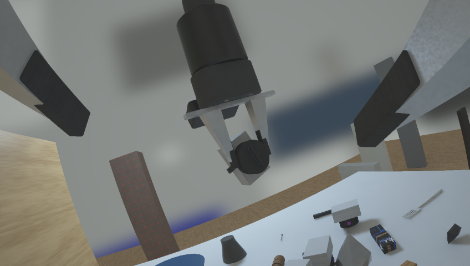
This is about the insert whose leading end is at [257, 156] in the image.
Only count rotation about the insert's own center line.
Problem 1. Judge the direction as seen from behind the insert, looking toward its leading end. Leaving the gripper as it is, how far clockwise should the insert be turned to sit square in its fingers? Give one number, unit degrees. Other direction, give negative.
-17

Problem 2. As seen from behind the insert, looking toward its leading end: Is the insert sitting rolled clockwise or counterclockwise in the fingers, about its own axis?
clockwise
